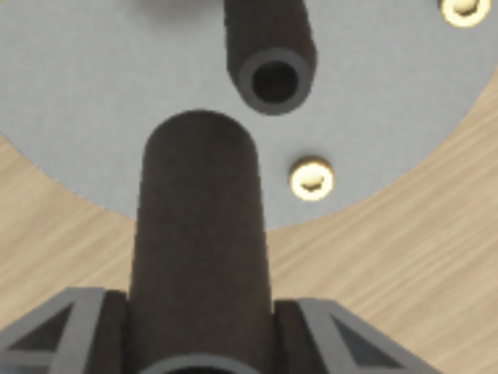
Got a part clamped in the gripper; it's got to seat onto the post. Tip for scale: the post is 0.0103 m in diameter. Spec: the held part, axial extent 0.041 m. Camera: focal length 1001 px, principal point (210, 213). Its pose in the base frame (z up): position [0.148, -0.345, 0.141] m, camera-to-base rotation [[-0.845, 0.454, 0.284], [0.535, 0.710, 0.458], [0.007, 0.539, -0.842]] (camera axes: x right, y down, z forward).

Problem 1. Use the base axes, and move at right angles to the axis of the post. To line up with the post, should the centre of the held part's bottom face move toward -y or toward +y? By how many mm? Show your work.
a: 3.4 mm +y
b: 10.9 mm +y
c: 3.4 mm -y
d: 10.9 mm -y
Move to the right ≈ 8.7 mm, along [-0.88, 0.47, 0.00]
Move away from the viewer ≈ -8.5 mm, along [0.47, 0.88, 0.00]
y: 8.7 × 0.47 + -8.5 × 0.88 = -3.4 mm
Answer: c
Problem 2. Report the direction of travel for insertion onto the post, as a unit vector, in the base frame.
[0.00, 0.00, -1.00]
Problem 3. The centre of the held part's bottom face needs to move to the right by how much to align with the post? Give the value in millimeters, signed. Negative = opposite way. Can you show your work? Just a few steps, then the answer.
Leading end at (200, 160), post at (275, 82)
Gap along the axis ≈ 0.9 mm
Pushed straight on, it lands at (200, 156)
Its miss has a component of 78.9 px to the left
Scale that way ≈ 9.09 px/mm
Offset = 78.9 / 9.09 = 8.7 mm
Answer: +8.7
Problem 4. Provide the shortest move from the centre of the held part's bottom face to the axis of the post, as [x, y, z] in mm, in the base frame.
[-11.7, -3.4, 0.0]
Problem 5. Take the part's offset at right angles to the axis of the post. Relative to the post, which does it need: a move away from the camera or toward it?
toward
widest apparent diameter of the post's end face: 75 px
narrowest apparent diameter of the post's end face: 67 px
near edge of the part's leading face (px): (196, 108)
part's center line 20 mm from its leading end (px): (200, 264)
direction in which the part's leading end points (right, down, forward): [-0.01, -0.54, 0.84]
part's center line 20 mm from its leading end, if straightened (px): (200, 264)
